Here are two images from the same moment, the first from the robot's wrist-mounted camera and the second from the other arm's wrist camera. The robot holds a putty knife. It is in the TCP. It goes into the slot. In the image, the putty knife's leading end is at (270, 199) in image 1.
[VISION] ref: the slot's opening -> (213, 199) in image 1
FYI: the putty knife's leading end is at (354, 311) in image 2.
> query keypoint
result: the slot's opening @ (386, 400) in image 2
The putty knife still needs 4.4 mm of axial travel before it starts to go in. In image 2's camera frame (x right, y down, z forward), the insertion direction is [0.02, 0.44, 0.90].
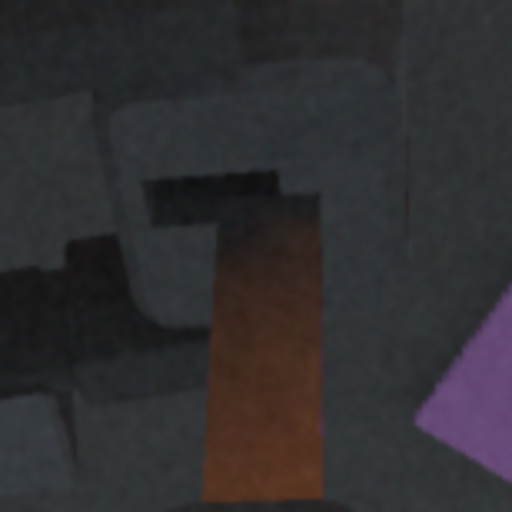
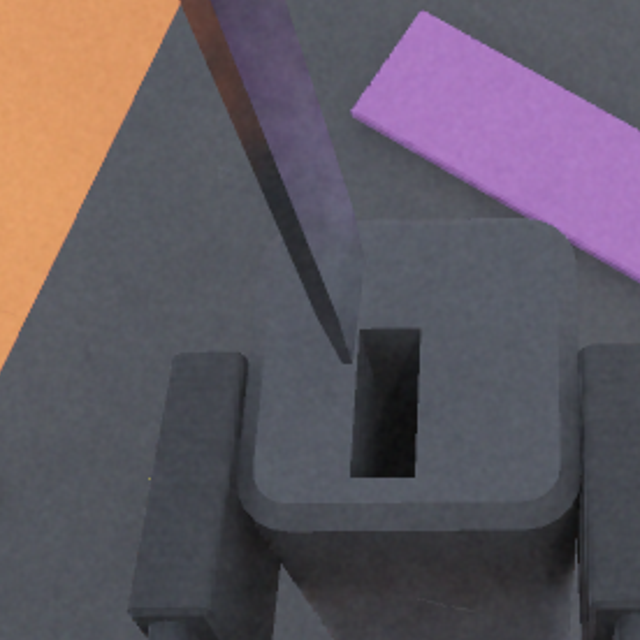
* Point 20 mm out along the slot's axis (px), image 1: (205, 326)
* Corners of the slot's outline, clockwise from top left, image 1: (140, 180), (277, 169), (284, 218), (151, 228)
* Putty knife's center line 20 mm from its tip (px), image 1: (267, 322)
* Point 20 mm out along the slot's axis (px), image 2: (351, 282)
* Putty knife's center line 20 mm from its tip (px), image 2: (300, 168)
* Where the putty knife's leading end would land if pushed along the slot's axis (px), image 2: (361, 335)
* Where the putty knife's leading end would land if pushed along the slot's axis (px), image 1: (271, 172)
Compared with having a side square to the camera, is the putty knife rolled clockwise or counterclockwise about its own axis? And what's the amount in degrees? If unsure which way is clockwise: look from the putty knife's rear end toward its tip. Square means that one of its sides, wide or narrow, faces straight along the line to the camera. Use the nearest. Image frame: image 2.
23.9° clockwise
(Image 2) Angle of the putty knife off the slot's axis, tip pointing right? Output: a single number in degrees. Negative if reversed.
2.0
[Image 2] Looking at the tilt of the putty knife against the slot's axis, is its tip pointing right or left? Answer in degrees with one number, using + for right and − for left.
2.0
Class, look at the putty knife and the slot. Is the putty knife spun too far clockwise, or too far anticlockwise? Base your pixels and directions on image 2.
clockwise
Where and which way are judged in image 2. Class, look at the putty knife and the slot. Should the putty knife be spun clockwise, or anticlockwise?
anticlockwise
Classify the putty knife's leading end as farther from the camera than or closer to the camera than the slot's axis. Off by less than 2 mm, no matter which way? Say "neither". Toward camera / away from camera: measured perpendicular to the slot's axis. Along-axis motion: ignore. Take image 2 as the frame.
Farther
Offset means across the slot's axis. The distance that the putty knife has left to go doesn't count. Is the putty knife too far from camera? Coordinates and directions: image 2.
Yes
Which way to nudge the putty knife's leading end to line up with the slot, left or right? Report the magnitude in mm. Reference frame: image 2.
0.5 mm right
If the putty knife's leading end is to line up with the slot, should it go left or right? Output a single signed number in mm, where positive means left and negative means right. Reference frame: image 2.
-0.5
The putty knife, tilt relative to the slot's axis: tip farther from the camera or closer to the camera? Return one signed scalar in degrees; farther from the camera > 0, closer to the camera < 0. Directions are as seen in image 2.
-1.5
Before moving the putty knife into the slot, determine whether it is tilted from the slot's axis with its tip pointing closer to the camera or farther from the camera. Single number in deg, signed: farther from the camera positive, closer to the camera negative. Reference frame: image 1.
2.5
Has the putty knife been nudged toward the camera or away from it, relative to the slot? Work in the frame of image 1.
Toward it
